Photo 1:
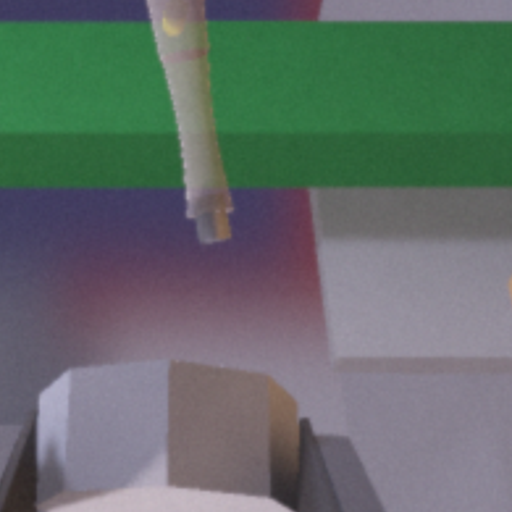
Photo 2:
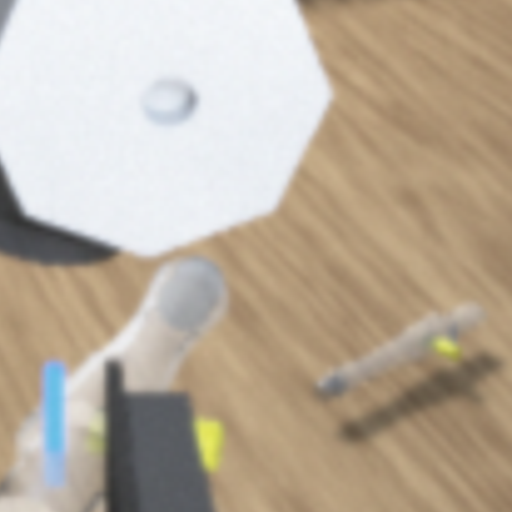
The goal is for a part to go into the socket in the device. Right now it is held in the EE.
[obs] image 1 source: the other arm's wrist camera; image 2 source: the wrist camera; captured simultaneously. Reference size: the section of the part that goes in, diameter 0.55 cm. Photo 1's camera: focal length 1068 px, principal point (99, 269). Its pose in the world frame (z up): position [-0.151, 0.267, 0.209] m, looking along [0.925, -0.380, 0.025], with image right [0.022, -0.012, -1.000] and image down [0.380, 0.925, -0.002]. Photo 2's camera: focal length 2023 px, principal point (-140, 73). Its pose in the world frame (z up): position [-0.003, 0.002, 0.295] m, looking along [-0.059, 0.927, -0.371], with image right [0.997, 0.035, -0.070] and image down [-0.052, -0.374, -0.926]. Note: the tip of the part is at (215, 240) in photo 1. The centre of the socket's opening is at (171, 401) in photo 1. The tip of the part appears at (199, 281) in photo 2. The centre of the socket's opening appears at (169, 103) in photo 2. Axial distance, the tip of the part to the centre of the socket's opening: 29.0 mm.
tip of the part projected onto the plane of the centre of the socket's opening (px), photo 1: (214, 403)
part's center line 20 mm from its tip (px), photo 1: (196, 127)
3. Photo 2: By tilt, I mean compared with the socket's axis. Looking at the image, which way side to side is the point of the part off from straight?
Right
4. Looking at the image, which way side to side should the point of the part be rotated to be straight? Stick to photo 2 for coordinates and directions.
Left
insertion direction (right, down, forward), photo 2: [0.03, -0.40, 0.91]
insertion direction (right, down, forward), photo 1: [-0.04, 0.92, -0.38]
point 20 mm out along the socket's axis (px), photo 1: (173, 287)
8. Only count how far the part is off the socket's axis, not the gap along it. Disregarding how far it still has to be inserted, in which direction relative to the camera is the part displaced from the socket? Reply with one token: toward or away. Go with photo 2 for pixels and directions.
away
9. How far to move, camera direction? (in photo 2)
6.9 mm toward the camera.
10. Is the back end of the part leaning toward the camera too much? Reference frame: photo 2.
Yes
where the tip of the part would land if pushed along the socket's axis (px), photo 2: (170, 158)
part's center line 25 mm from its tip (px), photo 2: (141, 364)
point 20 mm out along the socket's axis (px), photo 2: (189, 181)
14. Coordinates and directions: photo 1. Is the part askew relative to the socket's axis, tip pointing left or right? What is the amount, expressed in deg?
right, 10°
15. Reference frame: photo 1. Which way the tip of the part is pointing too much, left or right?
It points too much to the right.
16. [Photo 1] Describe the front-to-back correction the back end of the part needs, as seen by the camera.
Leaning away from the camera
